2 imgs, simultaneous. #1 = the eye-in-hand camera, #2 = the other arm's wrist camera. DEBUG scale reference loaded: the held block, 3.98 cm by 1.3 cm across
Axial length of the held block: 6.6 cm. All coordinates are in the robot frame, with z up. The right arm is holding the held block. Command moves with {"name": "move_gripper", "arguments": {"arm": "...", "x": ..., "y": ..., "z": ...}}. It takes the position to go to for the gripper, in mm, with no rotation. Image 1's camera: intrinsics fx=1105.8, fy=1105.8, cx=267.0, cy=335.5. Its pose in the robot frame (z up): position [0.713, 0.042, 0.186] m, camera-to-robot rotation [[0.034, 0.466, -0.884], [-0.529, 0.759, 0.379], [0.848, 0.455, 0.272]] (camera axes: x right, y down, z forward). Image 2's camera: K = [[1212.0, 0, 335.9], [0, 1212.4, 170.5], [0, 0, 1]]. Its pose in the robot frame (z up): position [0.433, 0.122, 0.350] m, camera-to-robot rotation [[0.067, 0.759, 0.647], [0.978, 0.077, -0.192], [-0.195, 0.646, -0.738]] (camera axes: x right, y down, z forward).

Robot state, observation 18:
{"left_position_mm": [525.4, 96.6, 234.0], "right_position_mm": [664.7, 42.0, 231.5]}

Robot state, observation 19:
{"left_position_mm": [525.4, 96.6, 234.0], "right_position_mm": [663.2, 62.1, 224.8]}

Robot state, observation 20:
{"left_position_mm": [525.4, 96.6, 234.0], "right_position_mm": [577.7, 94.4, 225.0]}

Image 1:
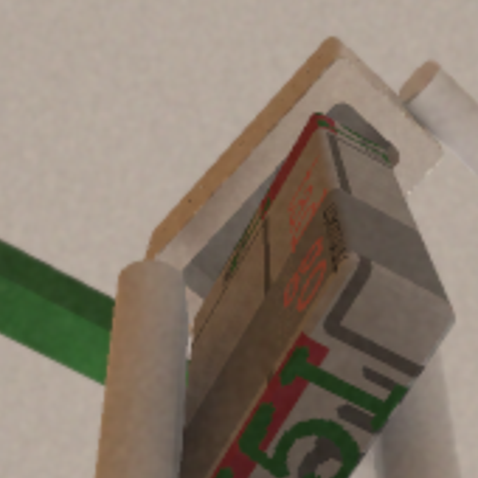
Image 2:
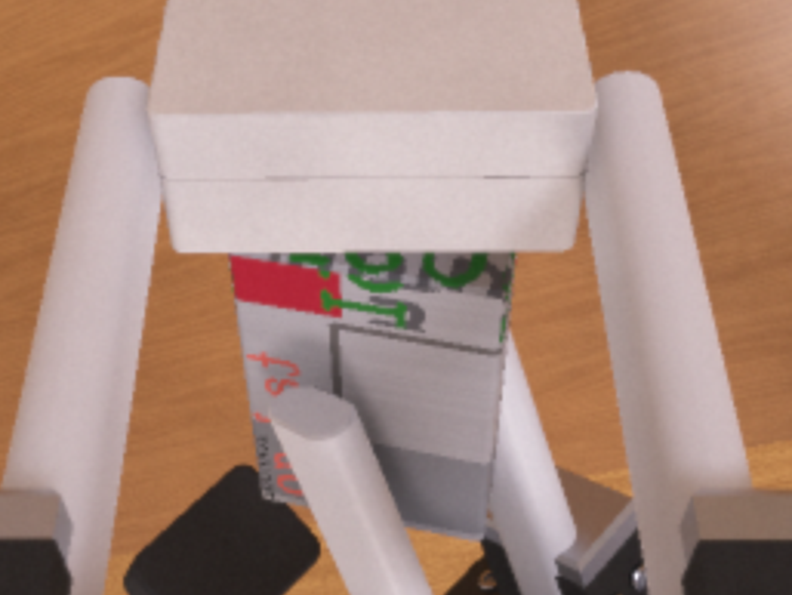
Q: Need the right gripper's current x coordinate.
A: 577.7
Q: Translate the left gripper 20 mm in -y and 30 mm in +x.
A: {"name": "move_gripper", "arguments": {"arm": "left", "x": 555.4, "y": 76.6, "z": 234.0}}
